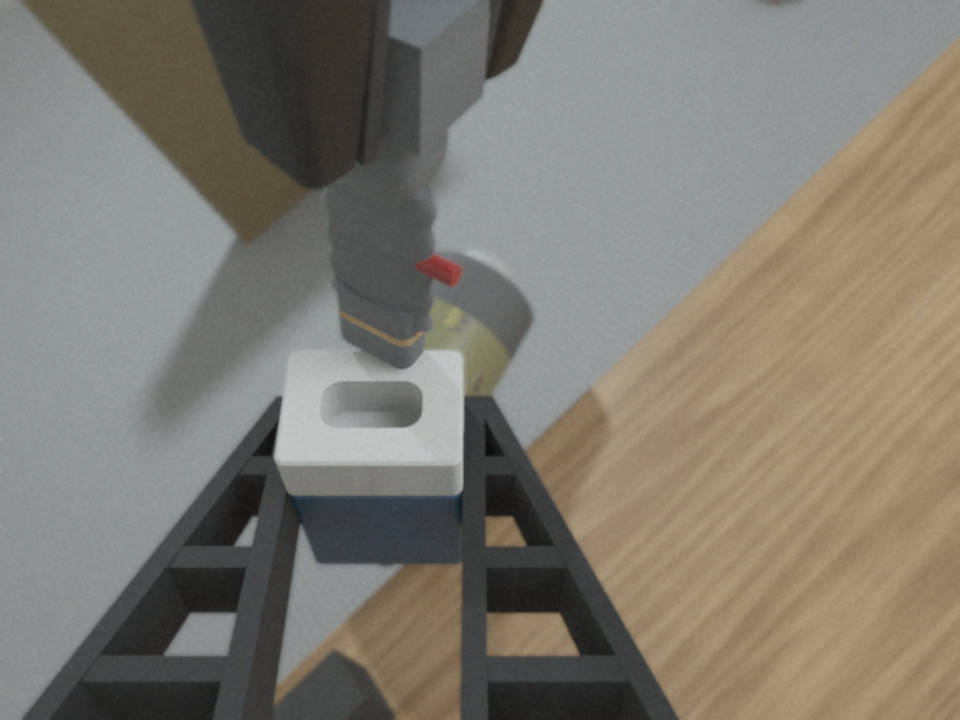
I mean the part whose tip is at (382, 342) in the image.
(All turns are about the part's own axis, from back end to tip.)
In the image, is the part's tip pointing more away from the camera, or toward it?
Away
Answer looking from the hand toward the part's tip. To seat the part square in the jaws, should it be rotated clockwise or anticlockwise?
Clockwise
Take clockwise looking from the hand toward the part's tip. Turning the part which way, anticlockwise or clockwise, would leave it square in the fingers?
Clockwise
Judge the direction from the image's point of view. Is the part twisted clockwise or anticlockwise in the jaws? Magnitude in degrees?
10° anticlockwise
